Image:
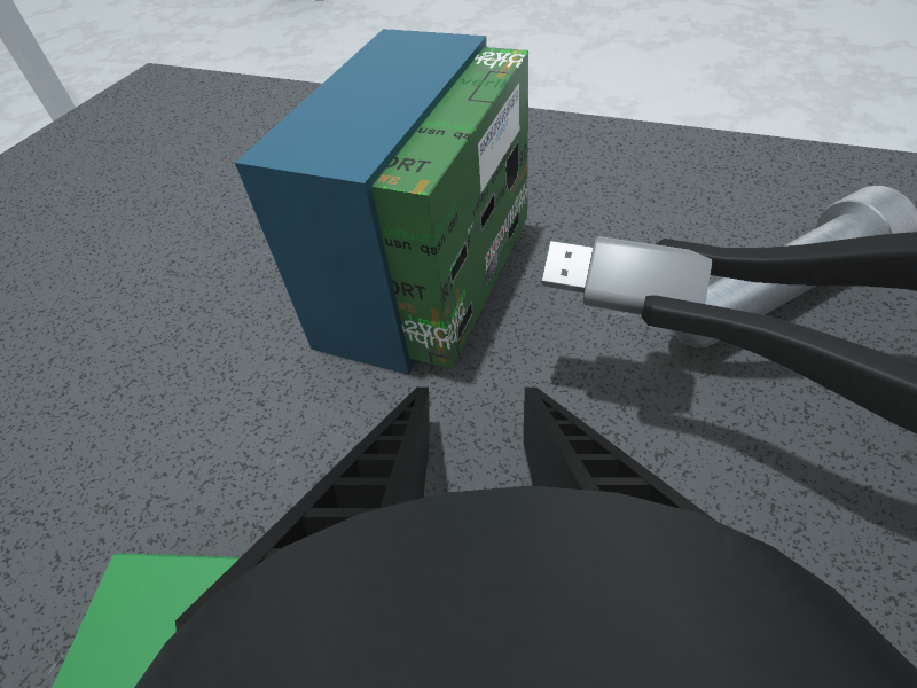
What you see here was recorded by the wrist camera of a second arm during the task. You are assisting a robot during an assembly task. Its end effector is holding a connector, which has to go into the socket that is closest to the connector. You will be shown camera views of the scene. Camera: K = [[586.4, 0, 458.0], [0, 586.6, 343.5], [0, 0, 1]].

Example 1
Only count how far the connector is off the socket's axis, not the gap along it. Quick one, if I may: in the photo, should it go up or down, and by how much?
Down, 4.3 mm

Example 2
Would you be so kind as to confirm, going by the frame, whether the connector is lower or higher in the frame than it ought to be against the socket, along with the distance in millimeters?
Higher, 4.3 mm

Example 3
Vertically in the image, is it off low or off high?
High

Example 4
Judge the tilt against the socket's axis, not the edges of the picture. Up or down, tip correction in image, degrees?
Up 2°

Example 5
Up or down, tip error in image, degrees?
Down 2°

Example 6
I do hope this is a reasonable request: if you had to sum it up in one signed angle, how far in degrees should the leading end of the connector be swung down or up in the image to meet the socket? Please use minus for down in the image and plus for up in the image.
+2°

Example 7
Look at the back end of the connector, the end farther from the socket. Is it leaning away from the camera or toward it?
Away

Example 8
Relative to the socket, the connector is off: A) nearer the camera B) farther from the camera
A

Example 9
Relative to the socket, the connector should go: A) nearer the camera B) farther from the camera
B

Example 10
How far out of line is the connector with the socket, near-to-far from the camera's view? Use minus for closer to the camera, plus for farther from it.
-2.8 mm
